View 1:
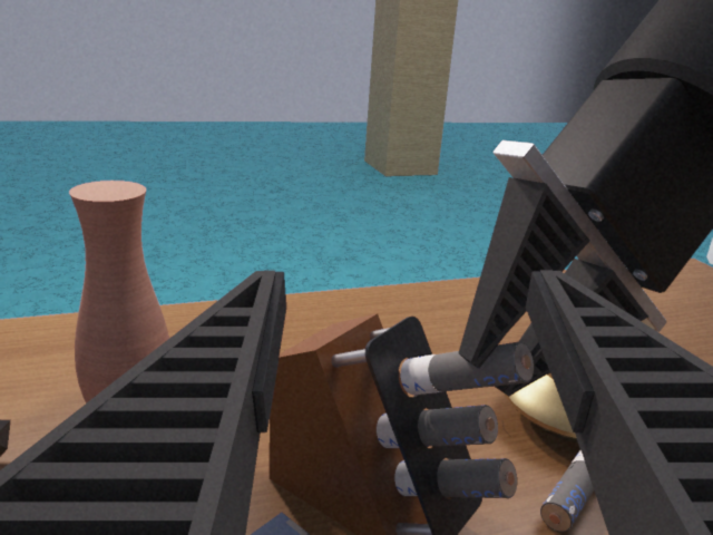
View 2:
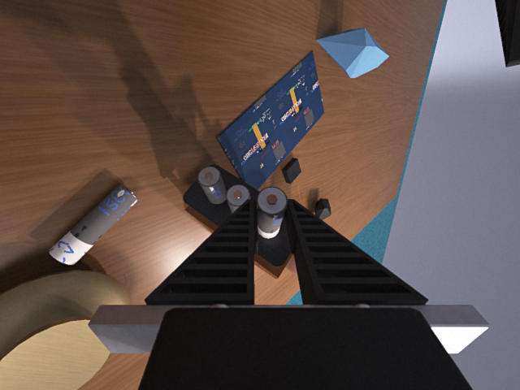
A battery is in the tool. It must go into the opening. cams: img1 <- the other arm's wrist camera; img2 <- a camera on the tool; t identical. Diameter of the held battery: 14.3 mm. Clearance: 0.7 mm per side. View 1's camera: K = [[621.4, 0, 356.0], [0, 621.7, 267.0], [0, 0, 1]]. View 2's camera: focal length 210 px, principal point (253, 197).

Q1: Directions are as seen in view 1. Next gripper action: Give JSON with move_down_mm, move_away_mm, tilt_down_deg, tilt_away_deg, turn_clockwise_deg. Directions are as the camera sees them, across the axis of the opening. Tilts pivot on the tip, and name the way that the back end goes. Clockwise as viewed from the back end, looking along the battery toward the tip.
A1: {"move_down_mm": 0.1, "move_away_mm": 0.1, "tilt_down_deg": 0, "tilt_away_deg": 0, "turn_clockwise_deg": 0}
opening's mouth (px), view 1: (411, 377)
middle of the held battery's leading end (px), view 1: (411, 376)
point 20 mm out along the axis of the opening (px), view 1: (452, 371)
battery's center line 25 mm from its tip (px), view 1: (463, 369)
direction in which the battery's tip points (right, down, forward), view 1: [-0.72, 0.22, 0.66]
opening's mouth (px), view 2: (268, 227)
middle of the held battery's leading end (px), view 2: (268, 227)
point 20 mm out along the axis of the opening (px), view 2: (269, 219)
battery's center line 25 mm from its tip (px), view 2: (269, 216)
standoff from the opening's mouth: 0.2 mm
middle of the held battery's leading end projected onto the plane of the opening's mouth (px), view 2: (268, 228)
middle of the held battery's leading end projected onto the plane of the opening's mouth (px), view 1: (410, 376)
